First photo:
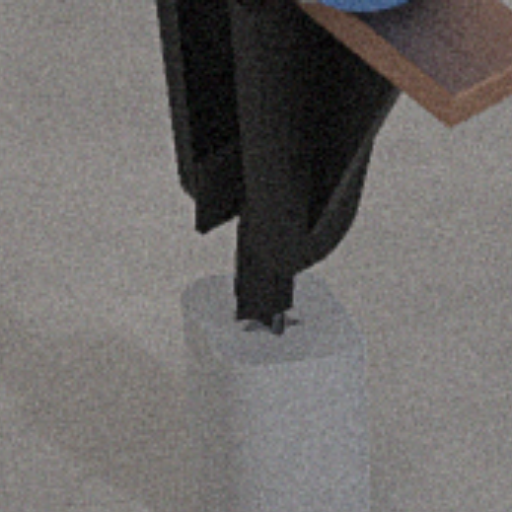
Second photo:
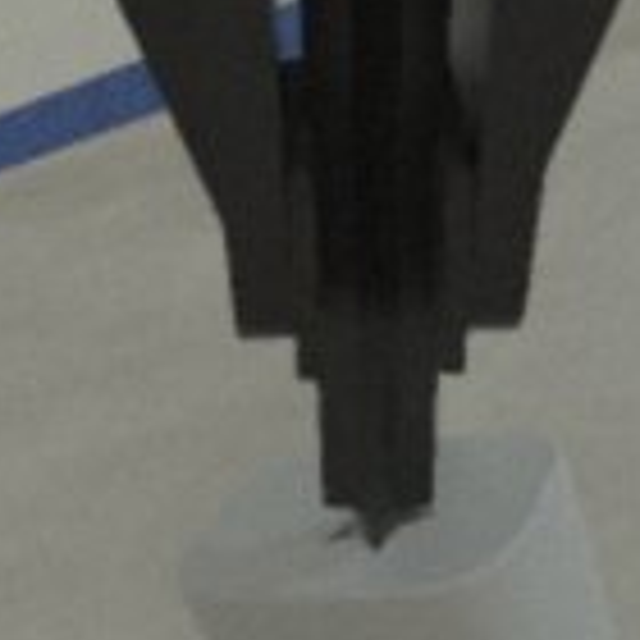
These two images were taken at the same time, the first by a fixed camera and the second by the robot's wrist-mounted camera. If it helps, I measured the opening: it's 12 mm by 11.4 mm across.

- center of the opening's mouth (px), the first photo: [270, 322]
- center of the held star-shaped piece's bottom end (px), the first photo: [260, 309]
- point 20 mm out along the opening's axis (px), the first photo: [265, 215]
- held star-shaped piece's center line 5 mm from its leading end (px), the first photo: [261, 288]
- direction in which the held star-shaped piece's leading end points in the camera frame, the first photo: [-0.16, 0.57, 0.80]
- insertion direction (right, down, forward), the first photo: [-0.03, 0.82, 0.57]
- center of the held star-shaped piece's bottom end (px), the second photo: [377, 497]
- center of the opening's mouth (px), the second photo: [382, 516]
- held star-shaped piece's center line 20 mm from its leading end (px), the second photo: [376, 300]
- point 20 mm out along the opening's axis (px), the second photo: [308, 327]
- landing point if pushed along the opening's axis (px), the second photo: [389, 529]
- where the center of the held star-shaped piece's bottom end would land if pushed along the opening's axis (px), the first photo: [261, 328]
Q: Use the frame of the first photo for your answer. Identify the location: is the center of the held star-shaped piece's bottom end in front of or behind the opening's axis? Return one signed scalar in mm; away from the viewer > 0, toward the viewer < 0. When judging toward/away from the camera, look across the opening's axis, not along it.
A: -2.3
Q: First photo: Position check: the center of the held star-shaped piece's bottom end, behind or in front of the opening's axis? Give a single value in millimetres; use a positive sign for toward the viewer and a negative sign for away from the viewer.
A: 2.3
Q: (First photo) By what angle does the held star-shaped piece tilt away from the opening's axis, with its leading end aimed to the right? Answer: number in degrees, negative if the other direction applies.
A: -5
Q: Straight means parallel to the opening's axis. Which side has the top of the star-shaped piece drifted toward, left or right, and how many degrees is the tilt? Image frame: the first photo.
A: Right, 5°
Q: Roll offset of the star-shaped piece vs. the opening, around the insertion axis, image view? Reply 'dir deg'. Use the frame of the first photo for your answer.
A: ccw 6
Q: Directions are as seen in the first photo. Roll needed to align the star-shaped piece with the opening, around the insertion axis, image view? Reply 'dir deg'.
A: cw 6
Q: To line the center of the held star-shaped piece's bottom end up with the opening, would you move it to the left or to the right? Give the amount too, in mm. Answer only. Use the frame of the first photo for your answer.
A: 1.7 mm right
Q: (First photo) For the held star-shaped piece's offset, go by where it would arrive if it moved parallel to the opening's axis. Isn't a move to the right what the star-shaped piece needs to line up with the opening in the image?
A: Yes
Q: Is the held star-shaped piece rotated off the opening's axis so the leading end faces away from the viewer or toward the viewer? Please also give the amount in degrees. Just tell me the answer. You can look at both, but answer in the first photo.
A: 20° away
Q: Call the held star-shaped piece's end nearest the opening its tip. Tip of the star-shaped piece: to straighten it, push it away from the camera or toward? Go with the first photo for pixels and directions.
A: Toward
